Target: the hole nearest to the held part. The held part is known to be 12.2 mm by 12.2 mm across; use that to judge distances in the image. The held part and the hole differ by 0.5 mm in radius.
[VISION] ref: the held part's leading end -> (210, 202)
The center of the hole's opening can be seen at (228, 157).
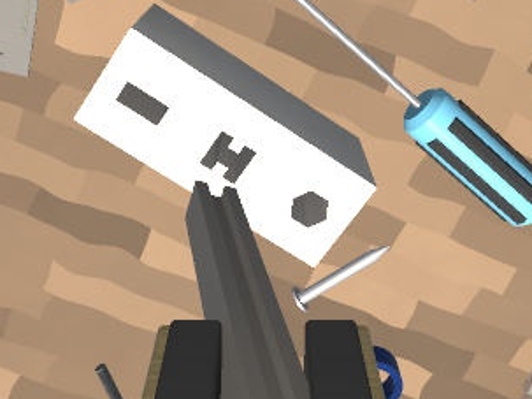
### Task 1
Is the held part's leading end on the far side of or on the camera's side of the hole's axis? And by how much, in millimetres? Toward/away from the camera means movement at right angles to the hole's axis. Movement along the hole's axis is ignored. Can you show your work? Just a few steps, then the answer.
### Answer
Leading end at (210, 202), hole at (228, 157)
Gap along the axis ≈ 21.5 mm
Pushed straight in, it lands at (215, 174)
Its miss has a component of 18.5 px away from the camera
Scale that way ≈ 2.94 px/mm
Offset = 18.5 / 2.94 = 6.3 mm
So: Far side, 6.3 mm
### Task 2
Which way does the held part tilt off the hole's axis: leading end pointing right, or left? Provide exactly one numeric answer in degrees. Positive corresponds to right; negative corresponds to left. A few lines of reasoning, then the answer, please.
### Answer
Leading end at (210, 202)
50 mm back along its center line: (237, 300)
If it were straight, that would be at (193, 295)
The difference has a component of 43.9 px right
At about 4.45 px/mm, that's 43.9 / 4.45 = 9.9 mm
Its rear end leans asin(9.9 / 50) = 11° that way, so its leading end points left
So: -11
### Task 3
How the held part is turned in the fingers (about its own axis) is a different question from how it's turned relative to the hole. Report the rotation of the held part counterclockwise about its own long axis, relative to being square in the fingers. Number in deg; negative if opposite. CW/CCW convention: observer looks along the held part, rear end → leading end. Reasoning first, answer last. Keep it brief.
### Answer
Across its leading end, its midline runs from (190, 199) to (230, 206)
Square in the fingers, that would run from (189, 204) to (231, 200)
So it's rolled about 16° clockwise
So: -16
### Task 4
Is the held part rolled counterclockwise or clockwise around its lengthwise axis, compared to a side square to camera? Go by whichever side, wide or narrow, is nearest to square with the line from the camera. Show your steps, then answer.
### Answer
Across its leading end, its midline runs from (190, 199) to (230, 206)
Square to the camera, that would run from (190, 208) to (230, 196)
So it's rolled about 29° clockwise
So: Clockwise
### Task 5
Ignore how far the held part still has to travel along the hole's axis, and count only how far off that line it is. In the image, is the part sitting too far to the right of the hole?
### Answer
No
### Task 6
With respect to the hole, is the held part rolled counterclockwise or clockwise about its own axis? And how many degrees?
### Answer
Counterclockwise, 18 deg
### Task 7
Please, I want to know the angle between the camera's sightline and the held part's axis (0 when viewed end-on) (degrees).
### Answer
27 deg
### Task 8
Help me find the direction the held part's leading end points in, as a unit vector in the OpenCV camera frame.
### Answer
[-0.19, -0.34, 0.92]
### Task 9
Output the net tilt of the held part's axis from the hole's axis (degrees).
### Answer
11 deg
